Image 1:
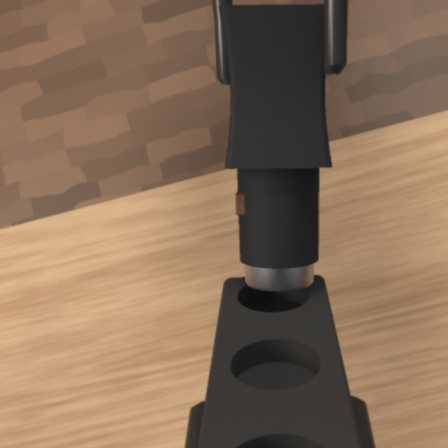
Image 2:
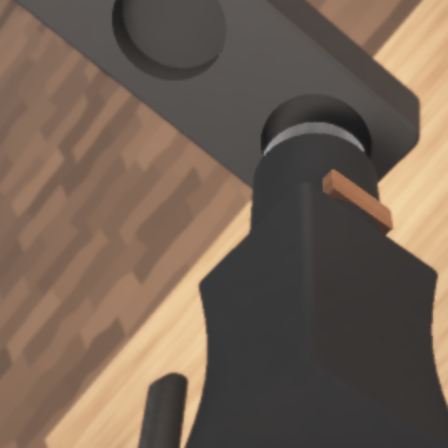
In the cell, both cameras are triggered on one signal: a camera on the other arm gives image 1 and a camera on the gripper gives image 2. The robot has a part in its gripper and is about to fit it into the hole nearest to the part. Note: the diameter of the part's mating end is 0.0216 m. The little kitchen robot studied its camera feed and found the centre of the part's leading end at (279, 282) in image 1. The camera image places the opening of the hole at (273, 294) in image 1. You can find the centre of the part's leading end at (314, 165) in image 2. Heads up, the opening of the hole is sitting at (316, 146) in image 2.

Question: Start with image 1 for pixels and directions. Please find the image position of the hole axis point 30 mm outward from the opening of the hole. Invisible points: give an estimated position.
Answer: (270, 202)

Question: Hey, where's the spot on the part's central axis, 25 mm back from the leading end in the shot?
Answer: (278, 202)

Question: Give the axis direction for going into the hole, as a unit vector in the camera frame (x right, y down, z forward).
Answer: [0.02, 0.90, 0.44]

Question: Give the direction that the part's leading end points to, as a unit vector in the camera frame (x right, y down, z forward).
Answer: [0.01, 0.96, 0.29]

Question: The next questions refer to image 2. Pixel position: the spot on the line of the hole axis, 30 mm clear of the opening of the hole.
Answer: (298, 218)

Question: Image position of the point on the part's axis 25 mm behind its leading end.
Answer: (316, 241)

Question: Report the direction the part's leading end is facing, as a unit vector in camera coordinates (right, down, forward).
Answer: [0.00, -0.54, 0.84]

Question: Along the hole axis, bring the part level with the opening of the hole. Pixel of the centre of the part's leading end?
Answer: (316, 158)

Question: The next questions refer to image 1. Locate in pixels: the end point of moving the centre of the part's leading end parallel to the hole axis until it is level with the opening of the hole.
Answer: (279, 292)

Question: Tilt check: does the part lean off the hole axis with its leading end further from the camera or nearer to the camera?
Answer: Nearer

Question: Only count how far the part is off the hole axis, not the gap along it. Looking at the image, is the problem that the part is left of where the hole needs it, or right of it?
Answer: It's right of it.

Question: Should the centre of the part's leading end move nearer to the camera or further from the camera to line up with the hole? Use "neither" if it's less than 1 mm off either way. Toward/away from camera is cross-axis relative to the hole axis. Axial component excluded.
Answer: Nearer
